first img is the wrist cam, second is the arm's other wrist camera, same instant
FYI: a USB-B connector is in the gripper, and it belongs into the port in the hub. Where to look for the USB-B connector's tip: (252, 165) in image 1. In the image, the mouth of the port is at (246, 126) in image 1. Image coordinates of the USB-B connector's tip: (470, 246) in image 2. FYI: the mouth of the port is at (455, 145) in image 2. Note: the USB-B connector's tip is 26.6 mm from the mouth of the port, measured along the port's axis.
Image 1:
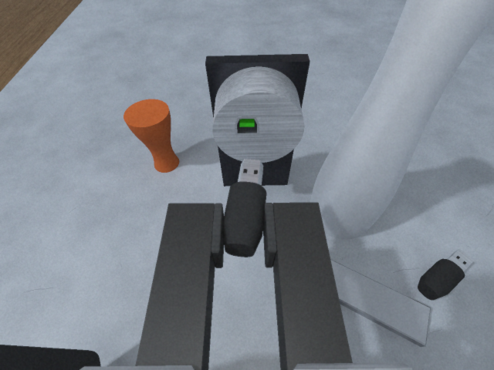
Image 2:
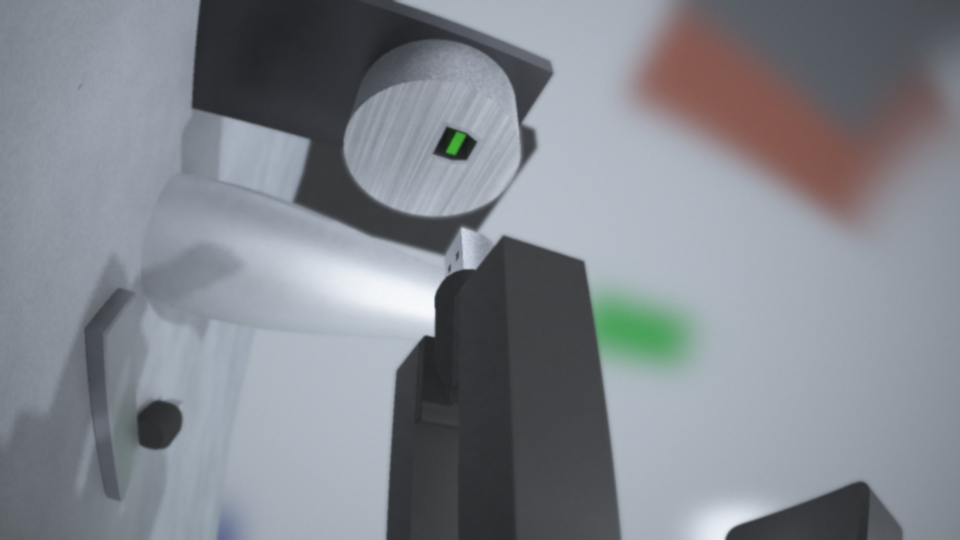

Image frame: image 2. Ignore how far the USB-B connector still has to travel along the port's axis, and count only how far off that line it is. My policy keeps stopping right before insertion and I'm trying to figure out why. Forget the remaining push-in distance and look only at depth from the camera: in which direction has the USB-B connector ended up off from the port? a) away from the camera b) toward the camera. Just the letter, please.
a

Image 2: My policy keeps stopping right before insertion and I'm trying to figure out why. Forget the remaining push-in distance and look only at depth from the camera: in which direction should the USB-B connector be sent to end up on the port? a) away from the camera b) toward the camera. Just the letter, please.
b

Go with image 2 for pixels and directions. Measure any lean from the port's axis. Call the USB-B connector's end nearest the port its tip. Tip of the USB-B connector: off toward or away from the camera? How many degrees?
Away, 7°

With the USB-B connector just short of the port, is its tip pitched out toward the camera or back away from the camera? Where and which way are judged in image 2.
Back away from the camera

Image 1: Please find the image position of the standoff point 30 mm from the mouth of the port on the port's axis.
(247, 180)

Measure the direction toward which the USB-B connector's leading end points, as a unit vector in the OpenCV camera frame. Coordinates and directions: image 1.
[0.13, -0.80, 0.59]

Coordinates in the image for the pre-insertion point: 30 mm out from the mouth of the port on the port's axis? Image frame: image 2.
(451, 249)

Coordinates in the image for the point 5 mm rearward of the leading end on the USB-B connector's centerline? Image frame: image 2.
(471, 264)

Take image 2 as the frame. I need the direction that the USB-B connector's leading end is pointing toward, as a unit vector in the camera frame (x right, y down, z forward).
[-0.07, -0.72, 0.69]

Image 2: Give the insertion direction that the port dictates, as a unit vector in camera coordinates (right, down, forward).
[-0.01, -0.80, 0.60]

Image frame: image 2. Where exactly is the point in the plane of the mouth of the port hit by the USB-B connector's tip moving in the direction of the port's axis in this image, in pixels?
(470, 156)

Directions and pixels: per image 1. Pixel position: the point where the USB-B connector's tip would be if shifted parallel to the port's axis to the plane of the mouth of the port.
(250, 118)

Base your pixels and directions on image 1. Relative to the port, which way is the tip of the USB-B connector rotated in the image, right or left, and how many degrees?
Right, 8 degrees

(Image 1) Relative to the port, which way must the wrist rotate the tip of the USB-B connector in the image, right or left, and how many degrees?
Left, 8 degrees
